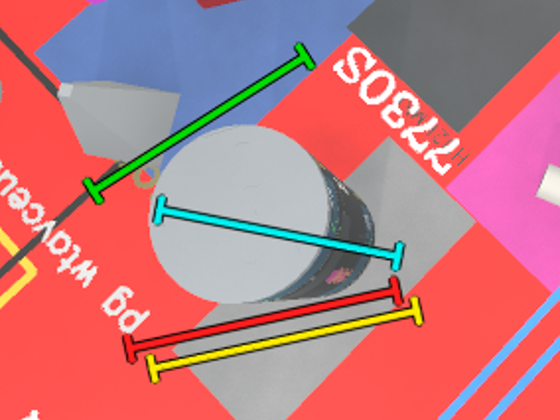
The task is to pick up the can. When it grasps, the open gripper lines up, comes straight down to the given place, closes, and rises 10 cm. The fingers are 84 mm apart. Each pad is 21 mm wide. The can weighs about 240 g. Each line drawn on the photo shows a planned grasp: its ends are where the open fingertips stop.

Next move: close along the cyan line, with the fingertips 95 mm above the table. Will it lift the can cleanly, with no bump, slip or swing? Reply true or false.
true
